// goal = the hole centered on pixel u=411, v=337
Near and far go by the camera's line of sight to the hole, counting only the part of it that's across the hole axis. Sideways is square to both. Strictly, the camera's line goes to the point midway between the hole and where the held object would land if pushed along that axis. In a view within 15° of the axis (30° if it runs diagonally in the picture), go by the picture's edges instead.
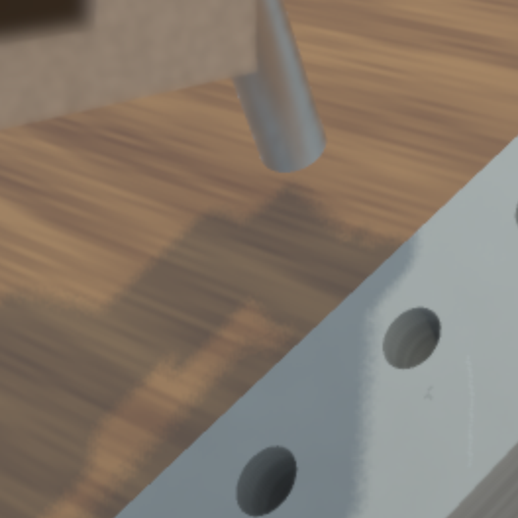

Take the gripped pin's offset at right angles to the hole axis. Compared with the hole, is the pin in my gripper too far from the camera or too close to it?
It's too far from the camera.
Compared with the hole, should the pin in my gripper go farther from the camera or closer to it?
It should go closer to the camera.
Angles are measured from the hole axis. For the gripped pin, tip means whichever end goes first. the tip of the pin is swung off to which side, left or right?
left
